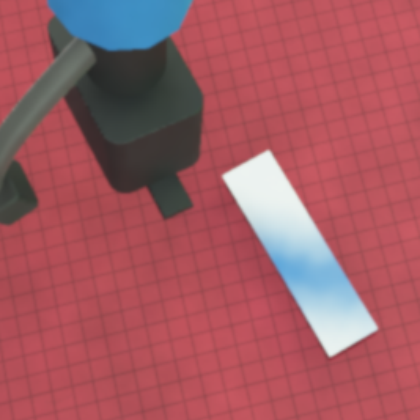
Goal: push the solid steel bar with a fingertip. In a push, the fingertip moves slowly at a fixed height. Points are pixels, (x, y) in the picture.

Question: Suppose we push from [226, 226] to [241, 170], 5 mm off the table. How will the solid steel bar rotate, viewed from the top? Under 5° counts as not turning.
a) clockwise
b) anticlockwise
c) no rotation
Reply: a
